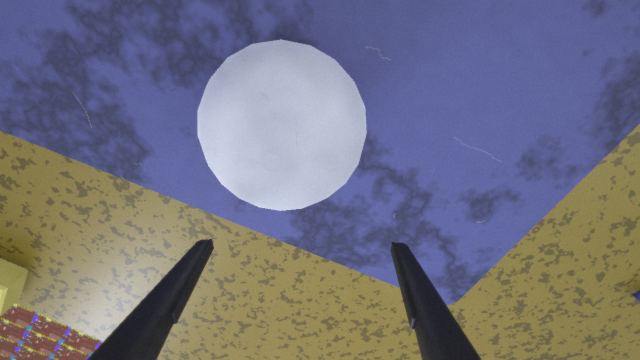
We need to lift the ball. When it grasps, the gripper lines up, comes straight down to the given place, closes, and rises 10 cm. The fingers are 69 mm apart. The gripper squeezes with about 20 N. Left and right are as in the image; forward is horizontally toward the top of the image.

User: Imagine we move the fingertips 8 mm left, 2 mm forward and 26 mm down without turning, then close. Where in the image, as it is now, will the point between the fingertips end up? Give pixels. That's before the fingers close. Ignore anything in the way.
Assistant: [287, 203]

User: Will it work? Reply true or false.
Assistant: false

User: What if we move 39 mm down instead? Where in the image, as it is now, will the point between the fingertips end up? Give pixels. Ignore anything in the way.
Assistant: [307, 193]

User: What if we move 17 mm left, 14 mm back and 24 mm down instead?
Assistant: [270, 235]

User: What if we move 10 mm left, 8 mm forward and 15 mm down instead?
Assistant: [281, 207]

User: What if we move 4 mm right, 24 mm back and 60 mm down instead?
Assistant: [318, 210]

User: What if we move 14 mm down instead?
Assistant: [304, 222]

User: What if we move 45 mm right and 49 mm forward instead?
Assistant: [443, 122]

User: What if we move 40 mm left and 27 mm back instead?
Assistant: [210, 292]
